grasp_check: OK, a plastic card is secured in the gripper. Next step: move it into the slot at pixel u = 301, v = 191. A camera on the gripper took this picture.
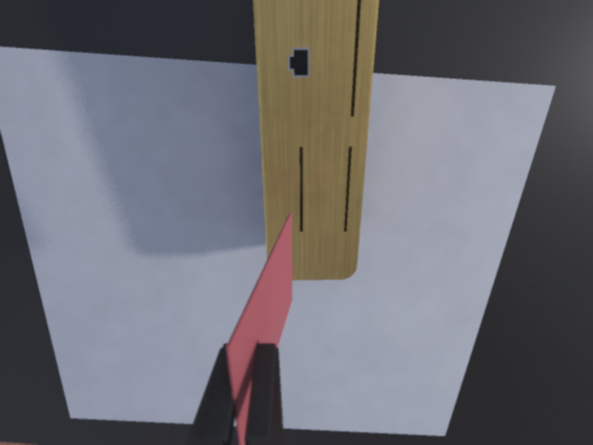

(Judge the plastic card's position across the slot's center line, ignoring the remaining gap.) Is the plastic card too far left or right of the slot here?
left
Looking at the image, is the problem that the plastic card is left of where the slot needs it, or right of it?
It's left of it.
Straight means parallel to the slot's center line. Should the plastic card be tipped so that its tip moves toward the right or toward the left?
Its tip should move toward the left.
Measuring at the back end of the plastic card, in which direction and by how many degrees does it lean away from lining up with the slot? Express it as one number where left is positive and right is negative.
+11°
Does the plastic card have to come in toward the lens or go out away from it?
in
